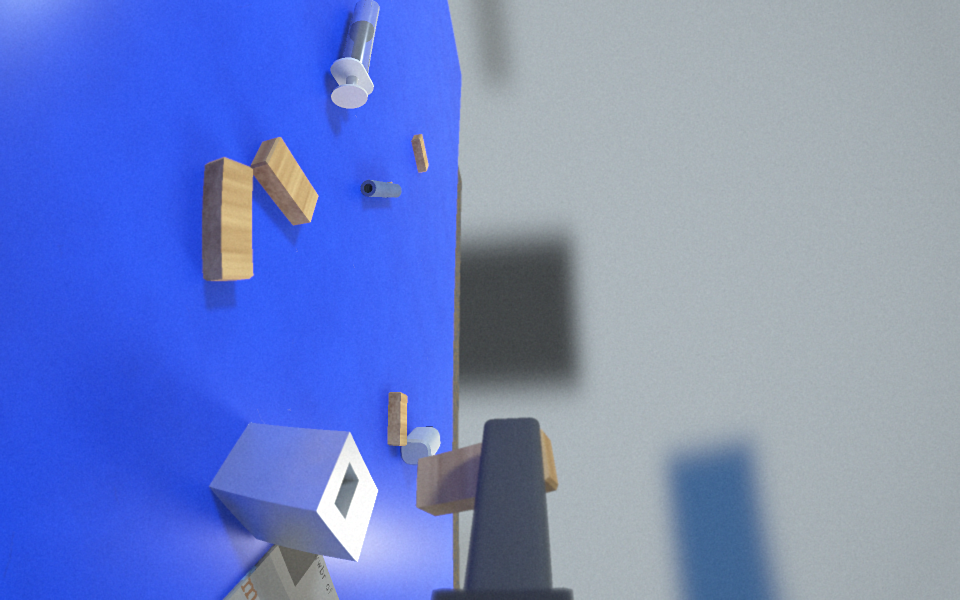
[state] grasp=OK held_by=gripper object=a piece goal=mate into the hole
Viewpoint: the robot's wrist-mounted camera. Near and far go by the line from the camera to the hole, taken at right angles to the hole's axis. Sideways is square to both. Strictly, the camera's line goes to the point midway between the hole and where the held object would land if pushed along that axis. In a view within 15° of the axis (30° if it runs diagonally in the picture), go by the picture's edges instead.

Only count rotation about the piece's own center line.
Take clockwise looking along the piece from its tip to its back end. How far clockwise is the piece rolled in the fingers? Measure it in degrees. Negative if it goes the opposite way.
+25
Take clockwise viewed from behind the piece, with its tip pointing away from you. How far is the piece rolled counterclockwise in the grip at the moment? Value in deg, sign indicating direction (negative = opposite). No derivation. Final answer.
+25
